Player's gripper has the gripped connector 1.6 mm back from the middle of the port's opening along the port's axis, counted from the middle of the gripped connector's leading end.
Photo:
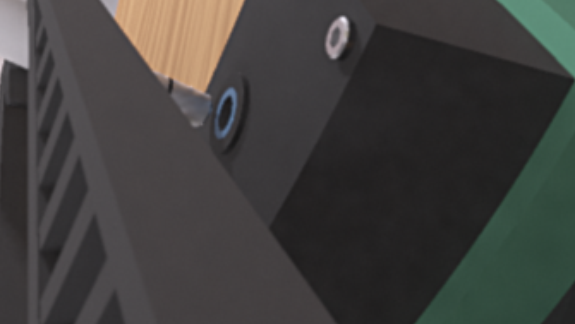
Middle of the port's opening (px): [225, 113]
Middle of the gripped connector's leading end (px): [206, 112]
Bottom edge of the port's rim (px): [220, 131]
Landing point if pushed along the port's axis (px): [213, 114]

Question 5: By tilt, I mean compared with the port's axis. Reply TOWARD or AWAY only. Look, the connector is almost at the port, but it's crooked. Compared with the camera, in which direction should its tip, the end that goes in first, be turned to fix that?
TOWARD

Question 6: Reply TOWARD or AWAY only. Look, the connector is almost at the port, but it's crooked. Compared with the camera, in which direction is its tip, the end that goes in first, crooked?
AWAY

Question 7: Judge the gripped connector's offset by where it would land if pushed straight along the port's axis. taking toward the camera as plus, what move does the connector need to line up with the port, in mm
+6.2 mm

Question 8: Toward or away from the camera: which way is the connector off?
Away from the camera

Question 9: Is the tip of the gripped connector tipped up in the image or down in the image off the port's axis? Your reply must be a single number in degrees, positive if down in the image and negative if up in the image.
9
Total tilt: 11°
